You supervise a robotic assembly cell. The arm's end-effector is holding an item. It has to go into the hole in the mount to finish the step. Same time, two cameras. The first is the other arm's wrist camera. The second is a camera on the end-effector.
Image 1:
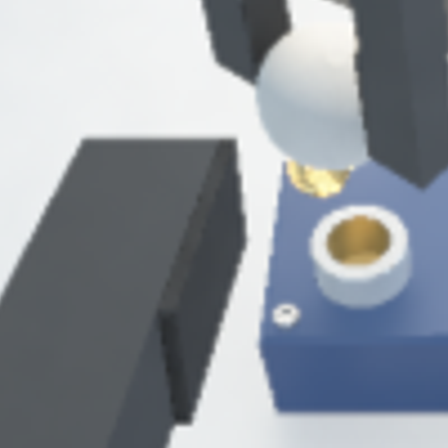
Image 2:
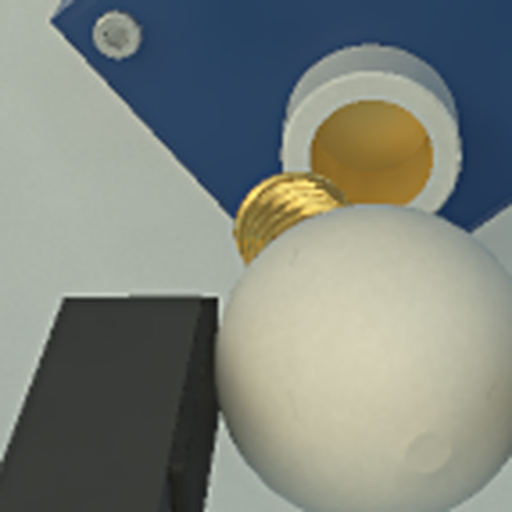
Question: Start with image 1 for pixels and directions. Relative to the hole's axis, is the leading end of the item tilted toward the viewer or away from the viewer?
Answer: Away

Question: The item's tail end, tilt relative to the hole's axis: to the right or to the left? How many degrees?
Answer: Right, 9°

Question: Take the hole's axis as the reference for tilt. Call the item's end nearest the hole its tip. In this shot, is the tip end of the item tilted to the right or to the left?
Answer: It's tilted to the left.

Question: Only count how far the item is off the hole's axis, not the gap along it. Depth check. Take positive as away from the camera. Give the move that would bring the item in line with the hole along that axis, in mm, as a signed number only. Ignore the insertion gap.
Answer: -5.8

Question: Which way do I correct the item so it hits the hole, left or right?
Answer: right

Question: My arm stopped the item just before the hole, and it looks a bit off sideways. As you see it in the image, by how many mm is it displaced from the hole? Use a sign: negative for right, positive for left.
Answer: +5.2 mm
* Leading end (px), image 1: (318, 171)
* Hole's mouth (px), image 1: (358, 241)
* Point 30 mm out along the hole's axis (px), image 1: (341, 137)
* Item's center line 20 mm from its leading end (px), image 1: (327, 117)
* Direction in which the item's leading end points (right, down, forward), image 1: [-0.18, 0.52, 0.83]
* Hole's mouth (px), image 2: (371, 158)
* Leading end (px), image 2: (291, 223)
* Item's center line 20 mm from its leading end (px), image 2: (349, 321)
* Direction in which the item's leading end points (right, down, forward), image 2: [-0.29, -0.44, 0.85]
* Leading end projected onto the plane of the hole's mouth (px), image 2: (297, 161)
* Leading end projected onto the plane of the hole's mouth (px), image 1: (328, 223)

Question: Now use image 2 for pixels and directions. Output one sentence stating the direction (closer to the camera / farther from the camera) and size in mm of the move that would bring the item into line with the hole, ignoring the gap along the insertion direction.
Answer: Move it 0.9 mm closer to the camera.

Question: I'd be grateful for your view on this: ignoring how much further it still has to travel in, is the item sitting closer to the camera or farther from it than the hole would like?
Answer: farther
